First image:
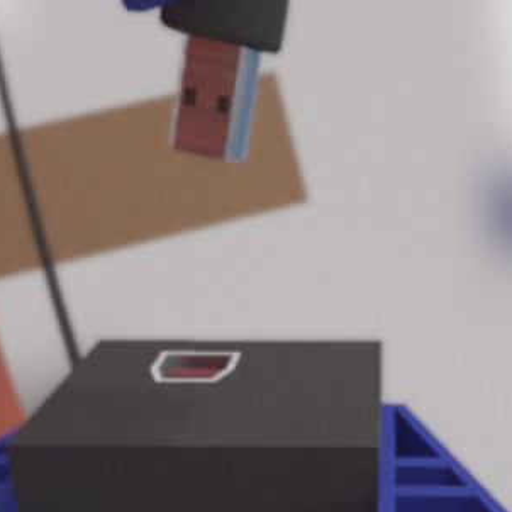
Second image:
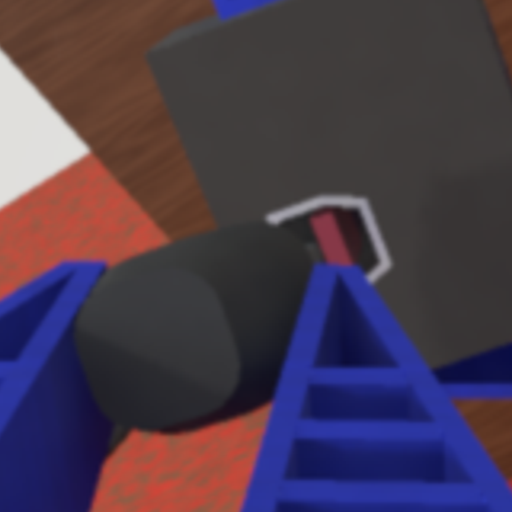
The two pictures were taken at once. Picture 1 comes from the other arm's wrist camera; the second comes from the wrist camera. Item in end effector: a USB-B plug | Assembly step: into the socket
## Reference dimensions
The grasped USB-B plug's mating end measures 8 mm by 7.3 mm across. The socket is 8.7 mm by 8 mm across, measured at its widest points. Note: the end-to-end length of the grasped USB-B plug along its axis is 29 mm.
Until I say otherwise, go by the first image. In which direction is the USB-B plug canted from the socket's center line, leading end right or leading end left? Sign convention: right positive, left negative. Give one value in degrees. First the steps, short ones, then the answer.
Leading end at (205, 153)
10 mm back along its center line: (218, 60)
If it were straight, that would be at (197, 58)
The difference has a component of 21.6 px right
At about 9.35 px/mm, that's 21.6 / 9.35 = 2.3 mm
Its tail end leans asin(2.3 / 10) = 13° that way, so its leading end points left
Answer: -13
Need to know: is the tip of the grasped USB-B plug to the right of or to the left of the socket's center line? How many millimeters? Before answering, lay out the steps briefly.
Leading end at (205, 153), socket at (193, 366)
Gap along the axis ≈ 25.9 mm
Pushed straight in, it lands at (223, 366)
Its miss has a component of 29.6 px right
Scale that way ≈ 8.09 px/mm
Offset = 29.6 / 8.09 = 3.7 mm
Answer: 3.7 mm right
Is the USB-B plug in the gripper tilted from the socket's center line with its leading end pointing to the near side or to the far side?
Near side
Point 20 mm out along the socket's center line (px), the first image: (177, 206)
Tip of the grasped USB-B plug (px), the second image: (288, 291)
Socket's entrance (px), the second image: (332, 248)
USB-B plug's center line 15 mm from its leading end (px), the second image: (229, 317)
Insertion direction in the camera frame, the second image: [-0.01, -0.31, 0.95]
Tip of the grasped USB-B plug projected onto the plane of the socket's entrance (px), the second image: (316, 213)
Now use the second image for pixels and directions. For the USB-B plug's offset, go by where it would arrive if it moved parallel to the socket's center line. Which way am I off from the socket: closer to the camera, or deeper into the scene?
Closer to the camera.
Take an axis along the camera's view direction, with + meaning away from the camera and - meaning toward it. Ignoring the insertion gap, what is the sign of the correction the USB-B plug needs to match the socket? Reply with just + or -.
+
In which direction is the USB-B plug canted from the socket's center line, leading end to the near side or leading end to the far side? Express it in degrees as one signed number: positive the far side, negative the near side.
6
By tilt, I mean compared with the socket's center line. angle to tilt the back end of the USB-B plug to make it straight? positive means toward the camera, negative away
-6°
